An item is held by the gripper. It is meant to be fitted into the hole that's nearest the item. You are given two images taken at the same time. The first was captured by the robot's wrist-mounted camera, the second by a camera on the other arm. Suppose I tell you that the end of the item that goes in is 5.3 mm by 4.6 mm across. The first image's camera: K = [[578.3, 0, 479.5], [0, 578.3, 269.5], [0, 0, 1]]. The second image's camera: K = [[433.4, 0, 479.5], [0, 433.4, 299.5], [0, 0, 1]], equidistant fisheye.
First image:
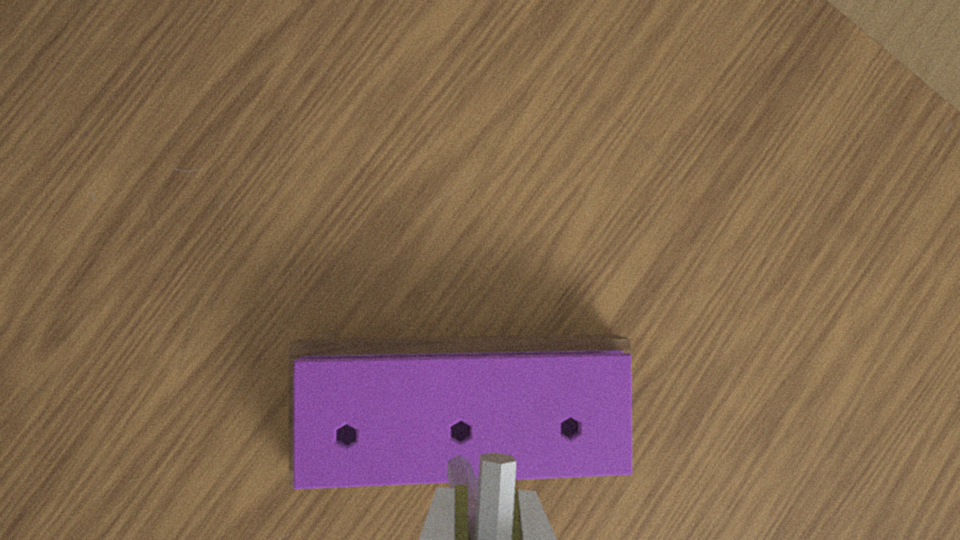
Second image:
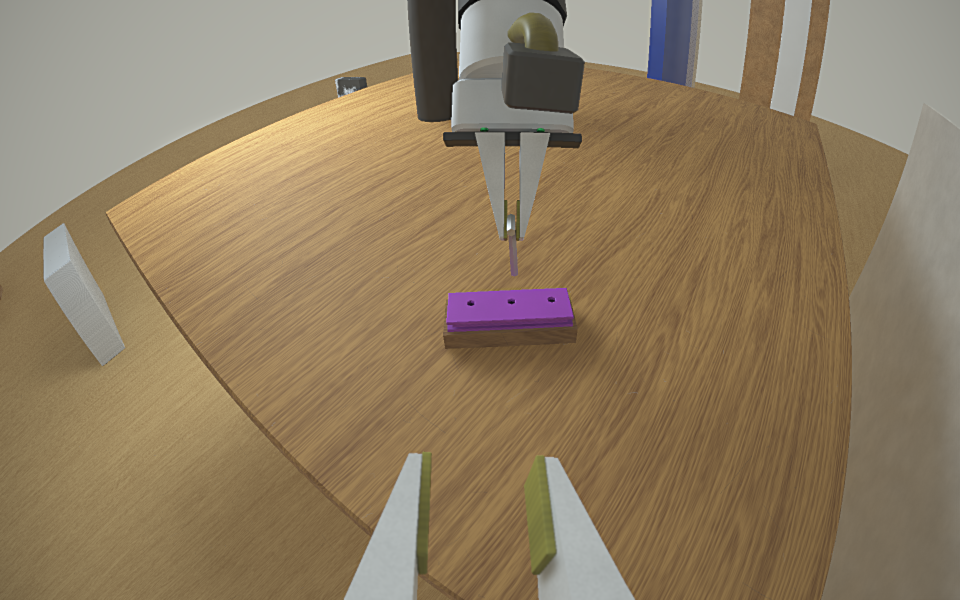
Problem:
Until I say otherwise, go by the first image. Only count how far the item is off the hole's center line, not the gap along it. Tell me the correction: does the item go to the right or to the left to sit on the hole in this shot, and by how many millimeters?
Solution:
To the right, 2.5 millimeters
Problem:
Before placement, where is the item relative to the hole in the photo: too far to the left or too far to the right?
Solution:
It's too far to the left.
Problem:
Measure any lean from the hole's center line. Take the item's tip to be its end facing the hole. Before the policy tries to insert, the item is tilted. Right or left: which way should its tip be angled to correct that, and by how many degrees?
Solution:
Right, 2 degrees
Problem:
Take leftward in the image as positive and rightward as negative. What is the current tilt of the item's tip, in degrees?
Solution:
2°
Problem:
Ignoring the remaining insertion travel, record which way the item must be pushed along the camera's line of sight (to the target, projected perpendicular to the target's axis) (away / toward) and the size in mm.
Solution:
Toward, 0.8 mm
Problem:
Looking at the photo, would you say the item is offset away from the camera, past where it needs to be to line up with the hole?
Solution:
Yes
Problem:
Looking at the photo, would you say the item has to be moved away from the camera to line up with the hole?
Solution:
No
